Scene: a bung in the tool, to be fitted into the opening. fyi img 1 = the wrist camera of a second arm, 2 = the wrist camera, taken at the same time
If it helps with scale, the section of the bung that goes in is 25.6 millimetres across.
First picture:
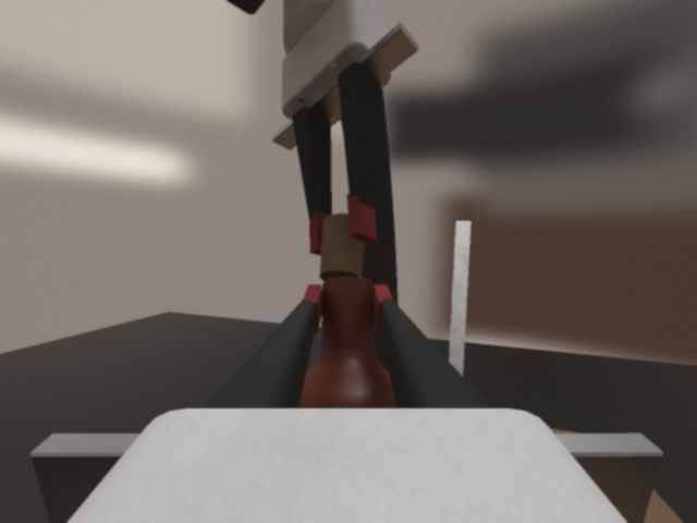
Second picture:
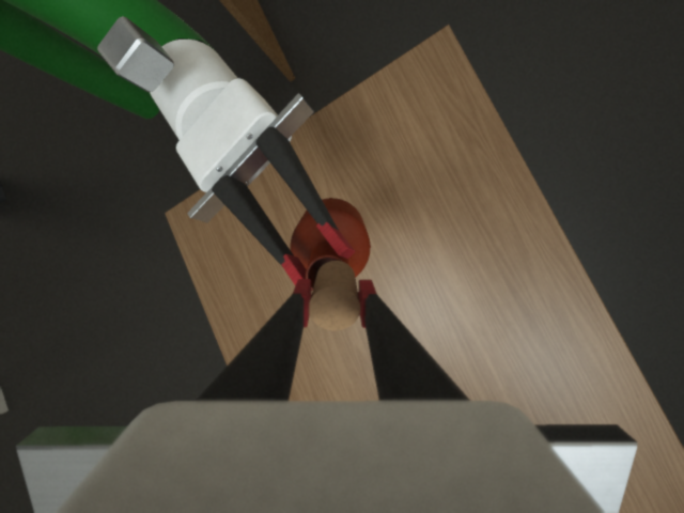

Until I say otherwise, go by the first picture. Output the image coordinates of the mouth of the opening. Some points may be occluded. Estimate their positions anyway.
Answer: (347, 283)

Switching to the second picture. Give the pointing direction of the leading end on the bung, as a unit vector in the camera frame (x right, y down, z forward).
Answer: [0.00, -0.39, 0.92]

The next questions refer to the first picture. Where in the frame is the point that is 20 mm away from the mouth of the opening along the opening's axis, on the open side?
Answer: (347, 251)

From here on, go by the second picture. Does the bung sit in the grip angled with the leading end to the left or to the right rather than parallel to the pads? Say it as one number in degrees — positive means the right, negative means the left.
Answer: +1

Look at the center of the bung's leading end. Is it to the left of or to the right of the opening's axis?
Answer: Right

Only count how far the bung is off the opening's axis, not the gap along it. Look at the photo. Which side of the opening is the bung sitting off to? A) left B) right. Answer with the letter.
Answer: B

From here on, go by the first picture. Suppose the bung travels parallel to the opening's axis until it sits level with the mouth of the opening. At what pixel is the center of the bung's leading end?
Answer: (340, 285)

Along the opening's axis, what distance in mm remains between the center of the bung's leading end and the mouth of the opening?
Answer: 4 mm

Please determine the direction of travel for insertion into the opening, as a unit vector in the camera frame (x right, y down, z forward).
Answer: [0.00, 0.94, -0.35]

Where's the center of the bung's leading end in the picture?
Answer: (340, 278)

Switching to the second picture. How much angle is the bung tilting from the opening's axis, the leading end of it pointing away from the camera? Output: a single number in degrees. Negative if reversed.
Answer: -5

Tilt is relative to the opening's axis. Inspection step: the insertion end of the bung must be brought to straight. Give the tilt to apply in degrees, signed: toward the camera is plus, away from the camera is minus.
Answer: -5°

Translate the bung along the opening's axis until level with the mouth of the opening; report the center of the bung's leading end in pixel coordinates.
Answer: (336, 275)

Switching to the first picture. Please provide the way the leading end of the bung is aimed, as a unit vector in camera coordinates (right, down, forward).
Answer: [-0.07, 0.91, -0.40]

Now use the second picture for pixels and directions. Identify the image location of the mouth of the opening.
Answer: (327, 276)

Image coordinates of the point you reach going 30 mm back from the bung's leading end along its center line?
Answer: (334, 303)

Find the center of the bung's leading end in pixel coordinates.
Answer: (336, 278)

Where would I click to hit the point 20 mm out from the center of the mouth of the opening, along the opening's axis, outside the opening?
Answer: (326, 289)
